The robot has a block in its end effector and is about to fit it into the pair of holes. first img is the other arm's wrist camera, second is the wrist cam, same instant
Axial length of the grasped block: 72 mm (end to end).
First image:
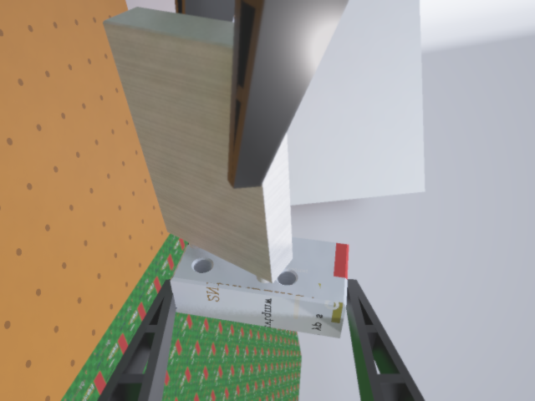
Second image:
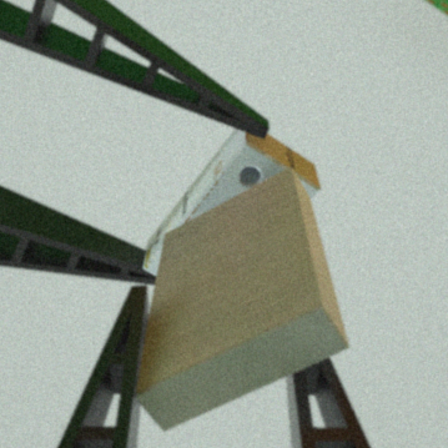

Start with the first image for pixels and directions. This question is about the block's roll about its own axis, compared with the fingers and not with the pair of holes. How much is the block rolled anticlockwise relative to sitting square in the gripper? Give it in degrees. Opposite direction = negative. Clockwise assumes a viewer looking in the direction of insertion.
31
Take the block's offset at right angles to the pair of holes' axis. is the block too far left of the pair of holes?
yes
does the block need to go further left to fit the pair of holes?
no
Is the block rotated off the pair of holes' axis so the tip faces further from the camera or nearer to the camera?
Further
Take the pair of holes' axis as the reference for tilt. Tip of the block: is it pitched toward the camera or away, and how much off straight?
Away, 3°
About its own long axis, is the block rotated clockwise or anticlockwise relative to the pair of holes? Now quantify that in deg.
24° clockwise
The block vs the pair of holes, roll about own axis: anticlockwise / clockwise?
Clockwise
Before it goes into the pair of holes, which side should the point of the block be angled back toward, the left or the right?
It should be angled back toward the left.
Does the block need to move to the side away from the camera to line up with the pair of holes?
No
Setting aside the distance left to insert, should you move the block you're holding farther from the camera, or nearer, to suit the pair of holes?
Nearer
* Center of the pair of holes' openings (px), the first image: [244, 270]
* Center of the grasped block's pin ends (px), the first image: [229, 260]
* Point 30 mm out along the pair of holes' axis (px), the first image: [241, 193]
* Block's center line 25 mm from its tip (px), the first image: [218, 199]
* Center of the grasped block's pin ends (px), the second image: [236, 204]
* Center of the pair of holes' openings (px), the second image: [222, 209]
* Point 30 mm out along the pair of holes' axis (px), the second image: [222, 272]
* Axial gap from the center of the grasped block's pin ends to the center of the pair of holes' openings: 2.5 mm
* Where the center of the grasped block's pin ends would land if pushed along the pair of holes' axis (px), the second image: [235, 200]
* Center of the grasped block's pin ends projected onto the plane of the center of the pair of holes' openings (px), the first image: [230, 265]
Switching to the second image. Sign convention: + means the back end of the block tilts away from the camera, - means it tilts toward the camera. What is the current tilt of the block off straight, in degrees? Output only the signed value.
-6
